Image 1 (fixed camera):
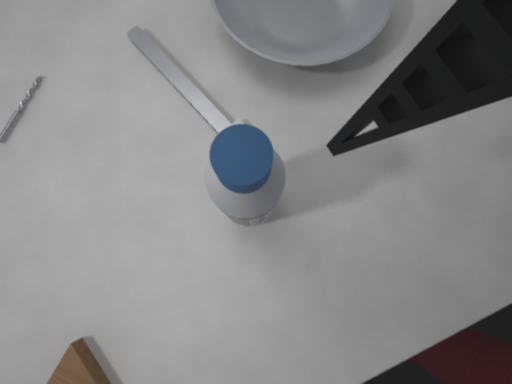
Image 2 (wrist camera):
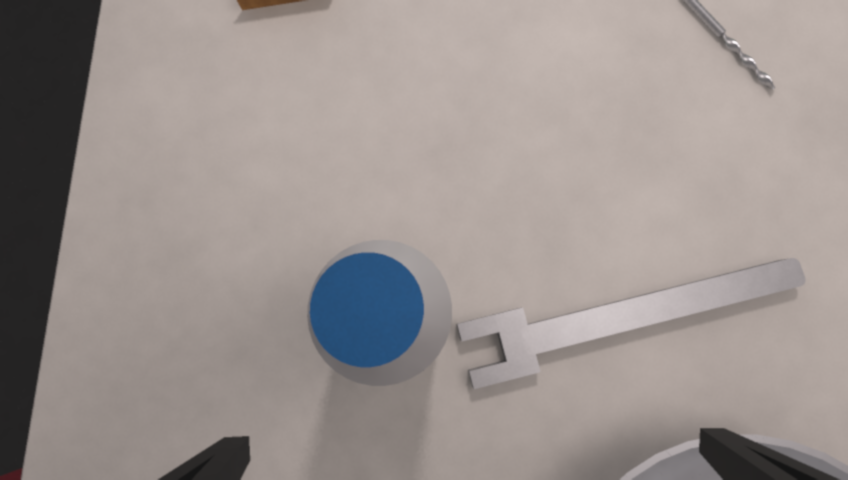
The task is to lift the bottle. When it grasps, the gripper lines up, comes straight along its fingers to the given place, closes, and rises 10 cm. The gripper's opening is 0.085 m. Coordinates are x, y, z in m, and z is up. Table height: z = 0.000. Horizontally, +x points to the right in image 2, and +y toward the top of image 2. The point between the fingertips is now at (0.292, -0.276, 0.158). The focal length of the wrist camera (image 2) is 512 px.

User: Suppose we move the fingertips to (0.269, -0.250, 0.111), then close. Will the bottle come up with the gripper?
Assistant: Yes
